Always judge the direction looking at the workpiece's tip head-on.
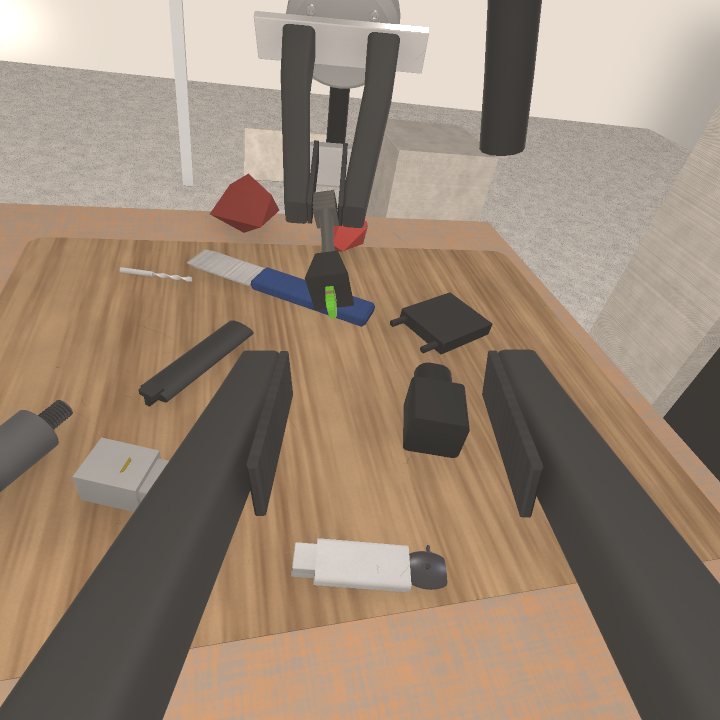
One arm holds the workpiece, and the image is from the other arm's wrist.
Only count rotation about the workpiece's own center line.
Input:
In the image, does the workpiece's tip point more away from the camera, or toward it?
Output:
toward
